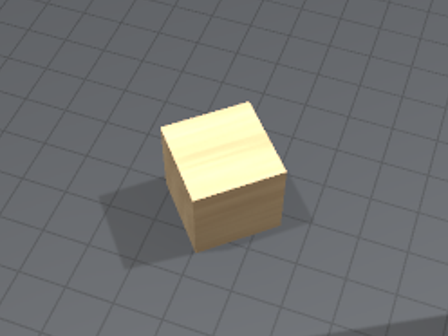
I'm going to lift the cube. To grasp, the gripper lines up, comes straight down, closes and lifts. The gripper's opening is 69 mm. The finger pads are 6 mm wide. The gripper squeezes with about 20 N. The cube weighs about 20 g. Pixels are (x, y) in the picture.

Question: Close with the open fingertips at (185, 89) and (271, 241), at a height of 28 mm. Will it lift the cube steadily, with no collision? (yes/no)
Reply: yes
